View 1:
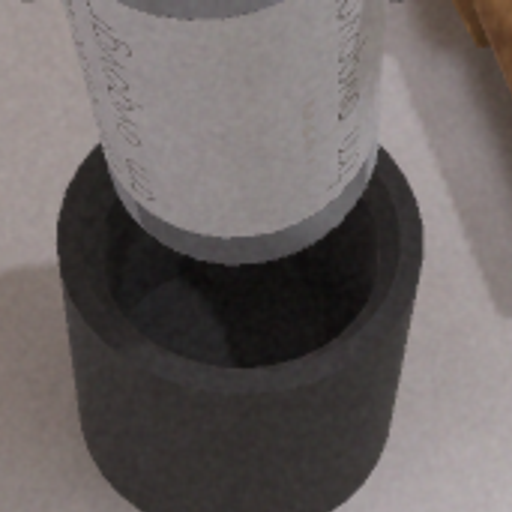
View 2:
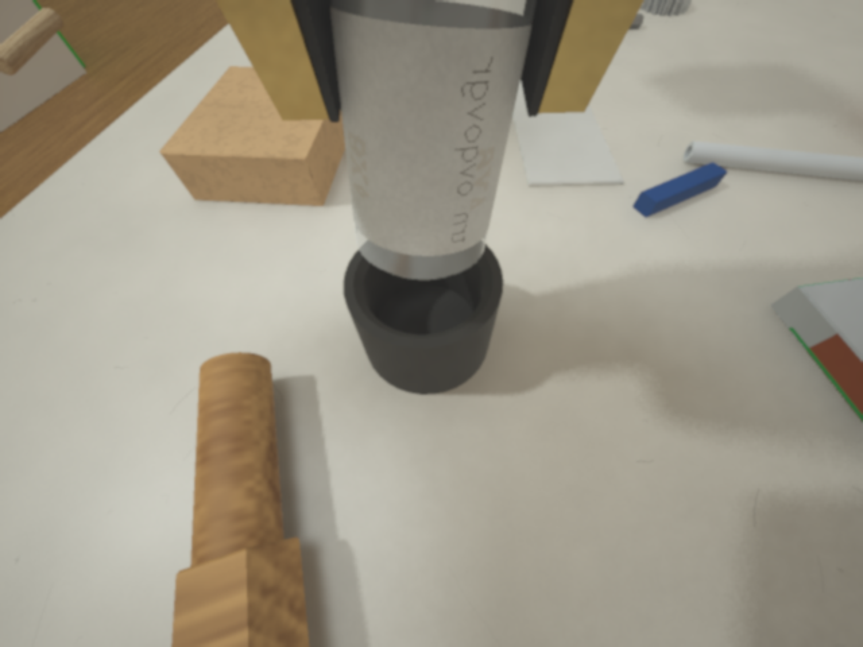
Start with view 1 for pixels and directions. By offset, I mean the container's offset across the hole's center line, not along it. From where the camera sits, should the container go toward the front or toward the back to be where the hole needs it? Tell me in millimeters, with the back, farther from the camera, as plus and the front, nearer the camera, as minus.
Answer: -1 mm
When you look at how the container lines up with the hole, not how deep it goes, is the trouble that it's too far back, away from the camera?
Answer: Yes
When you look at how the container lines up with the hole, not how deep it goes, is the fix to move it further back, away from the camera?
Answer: No
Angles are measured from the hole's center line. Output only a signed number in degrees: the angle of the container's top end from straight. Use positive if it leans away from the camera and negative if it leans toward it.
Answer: -12
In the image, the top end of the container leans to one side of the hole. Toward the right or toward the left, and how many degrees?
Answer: Toward the left, 5°
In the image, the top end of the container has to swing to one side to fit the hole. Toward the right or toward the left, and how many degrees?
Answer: Toward the right, 5°
